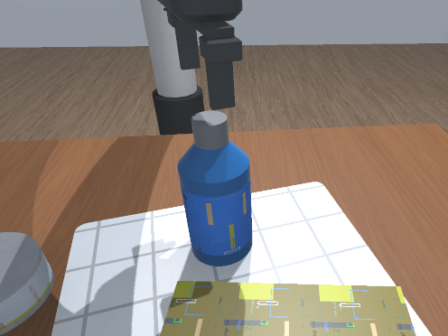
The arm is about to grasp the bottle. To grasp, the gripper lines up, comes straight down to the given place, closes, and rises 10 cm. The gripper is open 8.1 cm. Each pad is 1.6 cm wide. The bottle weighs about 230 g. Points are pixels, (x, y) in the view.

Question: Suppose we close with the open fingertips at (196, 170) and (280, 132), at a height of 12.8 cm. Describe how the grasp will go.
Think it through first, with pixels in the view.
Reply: Way in: clear.
Between the pads: nothing. They close 1.8 cm to the side of it.
Answer: The fingers miss it, and close on air.
